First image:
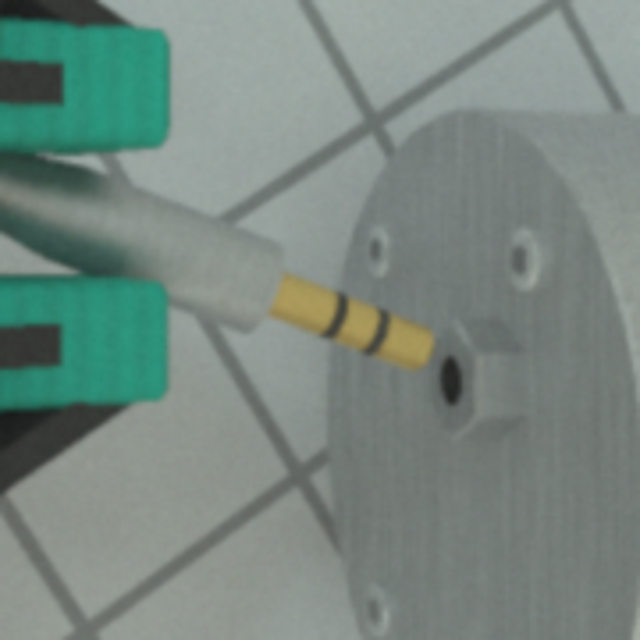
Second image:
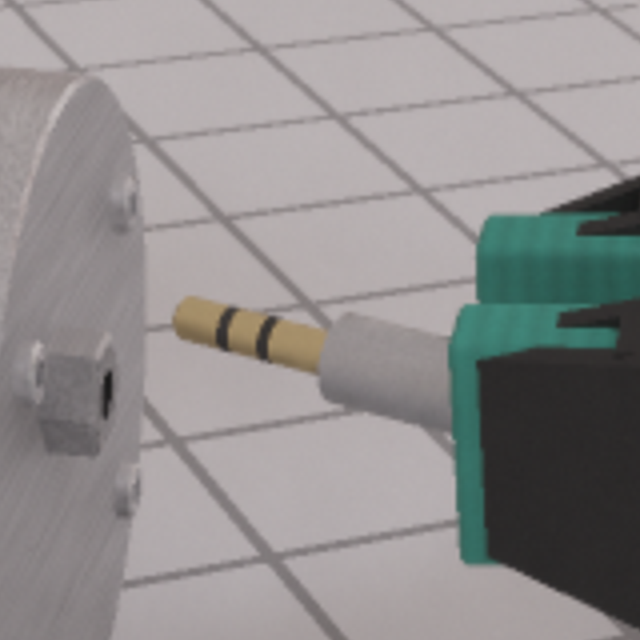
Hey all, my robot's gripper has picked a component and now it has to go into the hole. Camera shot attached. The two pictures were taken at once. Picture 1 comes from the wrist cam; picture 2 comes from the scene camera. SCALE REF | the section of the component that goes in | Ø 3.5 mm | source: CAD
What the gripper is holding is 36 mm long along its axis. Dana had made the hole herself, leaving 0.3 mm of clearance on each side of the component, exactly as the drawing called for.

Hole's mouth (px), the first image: (451, 380)
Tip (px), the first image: (425, 351)
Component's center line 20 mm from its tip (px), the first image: (185, 259)
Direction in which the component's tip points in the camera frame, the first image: [0.87, 0.36, 0.34]
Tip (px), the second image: (180, 316)
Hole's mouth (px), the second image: (106, 394)
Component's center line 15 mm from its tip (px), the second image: (352, 360)
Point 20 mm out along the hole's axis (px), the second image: (356, 418)
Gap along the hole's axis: 0.7 cm
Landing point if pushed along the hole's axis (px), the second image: (94, 308)
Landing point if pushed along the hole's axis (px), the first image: (505, 348)
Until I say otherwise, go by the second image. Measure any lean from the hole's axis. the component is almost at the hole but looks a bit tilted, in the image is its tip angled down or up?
its tip is angled up.
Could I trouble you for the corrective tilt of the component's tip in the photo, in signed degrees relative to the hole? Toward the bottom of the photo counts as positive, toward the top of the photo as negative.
+8°
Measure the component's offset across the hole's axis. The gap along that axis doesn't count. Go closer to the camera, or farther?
Farther.
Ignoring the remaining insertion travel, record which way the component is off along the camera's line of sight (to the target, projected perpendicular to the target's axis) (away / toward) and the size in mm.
Toward, 7 mm
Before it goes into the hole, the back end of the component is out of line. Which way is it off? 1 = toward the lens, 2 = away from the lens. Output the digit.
1
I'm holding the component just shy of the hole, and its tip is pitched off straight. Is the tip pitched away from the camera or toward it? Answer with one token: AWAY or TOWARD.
AWAY
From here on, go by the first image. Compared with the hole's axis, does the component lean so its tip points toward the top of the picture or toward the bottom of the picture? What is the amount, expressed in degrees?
Down, 20°
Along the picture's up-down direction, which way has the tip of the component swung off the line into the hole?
Downward
